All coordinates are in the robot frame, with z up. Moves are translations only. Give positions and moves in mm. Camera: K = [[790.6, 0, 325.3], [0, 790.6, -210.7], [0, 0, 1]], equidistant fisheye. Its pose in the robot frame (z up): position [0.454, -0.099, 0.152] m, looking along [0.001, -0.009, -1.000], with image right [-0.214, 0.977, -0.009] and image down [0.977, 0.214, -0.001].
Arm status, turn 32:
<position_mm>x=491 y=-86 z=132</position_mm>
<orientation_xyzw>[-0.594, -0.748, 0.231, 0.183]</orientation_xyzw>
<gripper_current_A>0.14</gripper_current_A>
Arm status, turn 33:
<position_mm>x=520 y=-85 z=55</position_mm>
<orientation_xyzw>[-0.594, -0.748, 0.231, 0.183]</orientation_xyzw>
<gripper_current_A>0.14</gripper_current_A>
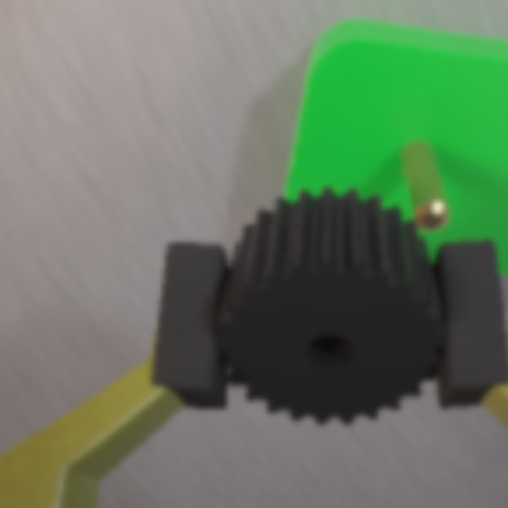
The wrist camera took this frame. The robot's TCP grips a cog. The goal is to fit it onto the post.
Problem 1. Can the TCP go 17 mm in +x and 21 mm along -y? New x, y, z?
x=537 y=-106 z=55

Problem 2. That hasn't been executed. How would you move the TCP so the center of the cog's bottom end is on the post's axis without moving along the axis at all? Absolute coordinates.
x=515 y=-70 z=55

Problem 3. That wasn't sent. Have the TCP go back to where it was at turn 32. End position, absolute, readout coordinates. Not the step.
x=491 y=-86 z=132
